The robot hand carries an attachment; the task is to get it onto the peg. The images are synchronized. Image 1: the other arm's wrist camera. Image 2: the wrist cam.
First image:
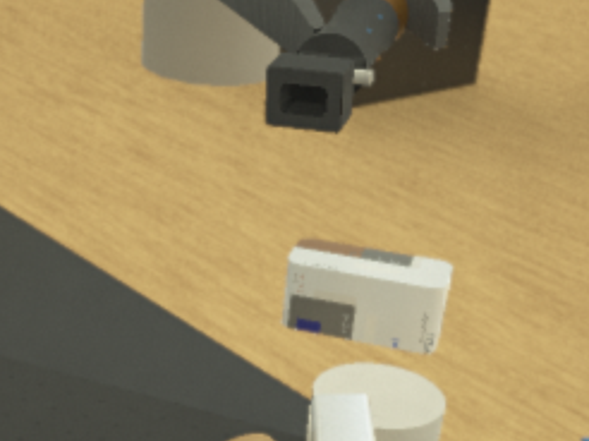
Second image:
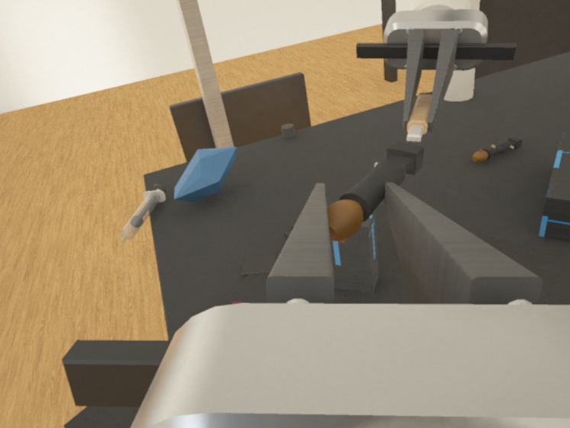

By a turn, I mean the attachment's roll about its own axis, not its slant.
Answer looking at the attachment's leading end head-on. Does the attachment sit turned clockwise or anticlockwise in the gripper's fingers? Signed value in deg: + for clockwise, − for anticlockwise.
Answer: 4
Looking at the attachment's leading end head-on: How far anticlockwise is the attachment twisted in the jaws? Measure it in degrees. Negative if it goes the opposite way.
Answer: -4
